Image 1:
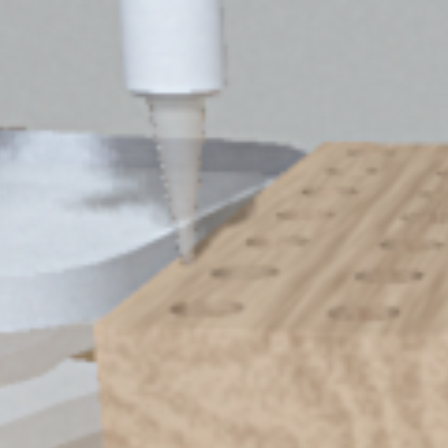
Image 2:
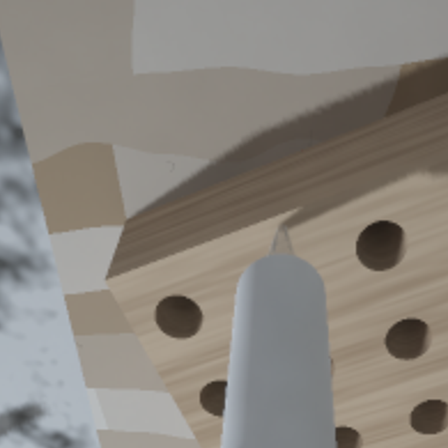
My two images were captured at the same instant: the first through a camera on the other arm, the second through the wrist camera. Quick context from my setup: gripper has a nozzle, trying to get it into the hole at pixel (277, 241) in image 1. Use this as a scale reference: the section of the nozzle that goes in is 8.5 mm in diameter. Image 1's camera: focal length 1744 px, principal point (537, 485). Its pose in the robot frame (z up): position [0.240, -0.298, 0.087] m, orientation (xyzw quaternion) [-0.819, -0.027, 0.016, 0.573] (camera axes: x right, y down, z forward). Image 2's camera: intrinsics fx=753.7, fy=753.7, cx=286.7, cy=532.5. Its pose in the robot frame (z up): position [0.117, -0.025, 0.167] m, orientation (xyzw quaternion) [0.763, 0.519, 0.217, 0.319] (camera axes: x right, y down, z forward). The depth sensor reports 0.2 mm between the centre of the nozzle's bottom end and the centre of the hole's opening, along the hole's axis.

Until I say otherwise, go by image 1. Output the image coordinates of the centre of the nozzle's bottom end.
(186, 262)

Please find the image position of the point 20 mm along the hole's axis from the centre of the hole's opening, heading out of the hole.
(271, 112)

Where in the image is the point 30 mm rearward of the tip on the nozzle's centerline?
(174, 55)

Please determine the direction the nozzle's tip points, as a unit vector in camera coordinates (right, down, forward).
[-0.01, 0.94, 0.35]

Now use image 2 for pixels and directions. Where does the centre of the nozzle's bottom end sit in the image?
(282, 227)

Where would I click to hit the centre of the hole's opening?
(381, 246)

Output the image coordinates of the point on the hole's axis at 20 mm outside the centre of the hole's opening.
(392, 298)

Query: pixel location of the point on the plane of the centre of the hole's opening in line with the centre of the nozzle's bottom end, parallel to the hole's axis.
(282, 227)

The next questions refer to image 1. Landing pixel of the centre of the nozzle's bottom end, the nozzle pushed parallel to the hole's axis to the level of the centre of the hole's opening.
(186, 263)

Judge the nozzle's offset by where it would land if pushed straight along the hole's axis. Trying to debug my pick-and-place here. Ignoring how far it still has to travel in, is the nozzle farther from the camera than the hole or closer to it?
Closer

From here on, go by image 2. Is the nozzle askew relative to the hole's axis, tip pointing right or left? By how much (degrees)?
0°
